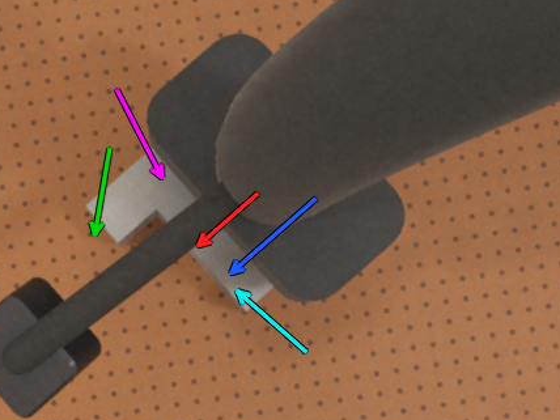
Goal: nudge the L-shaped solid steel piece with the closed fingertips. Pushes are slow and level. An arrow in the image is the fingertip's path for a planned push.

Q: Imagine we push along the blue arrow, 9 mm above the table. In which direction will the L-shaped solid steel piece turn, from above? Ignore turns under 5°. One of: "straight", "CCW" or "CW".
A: CW
